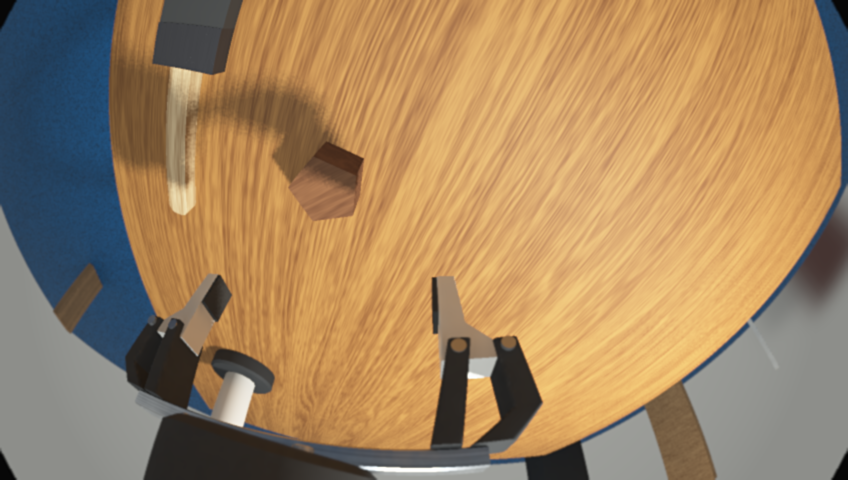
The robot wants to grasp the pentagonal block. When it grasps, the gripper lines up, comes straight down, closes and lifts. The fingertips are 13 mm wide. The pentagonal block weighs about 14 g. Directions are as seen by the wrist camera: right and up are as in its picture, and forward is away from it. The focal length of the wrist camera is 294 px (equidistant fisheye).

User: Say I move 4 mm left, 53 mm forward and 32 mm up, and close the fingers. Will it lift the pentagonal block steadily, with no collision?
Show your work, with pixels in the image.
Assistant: Open fingertips: (271, 220) and (421, 215)
Their height above the table: 14 mm
Way in: clear.
The fingers overlap it by 10 mm from their tips.
They meet a corner or a slope.
That's too steep for friction to hold.
Answer: No
